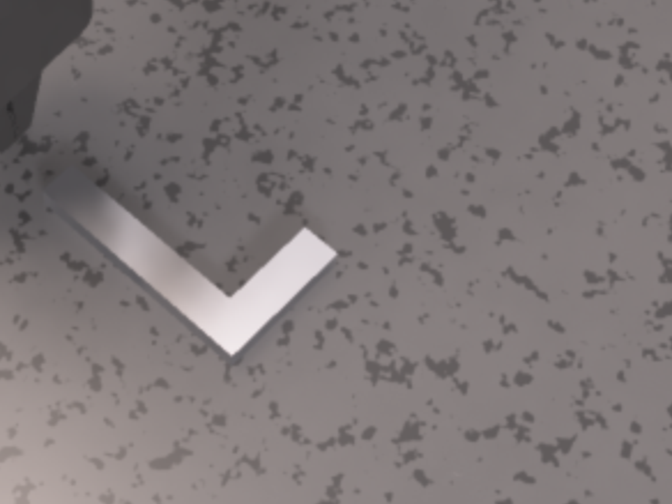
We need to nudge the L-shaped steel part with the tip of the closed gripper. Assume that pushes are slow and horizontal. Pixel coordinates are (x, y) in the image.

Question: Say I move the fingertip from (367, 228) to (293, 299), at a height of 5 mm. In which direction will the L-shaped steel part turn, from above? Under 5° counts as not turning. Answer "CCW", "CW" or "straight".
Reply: CW
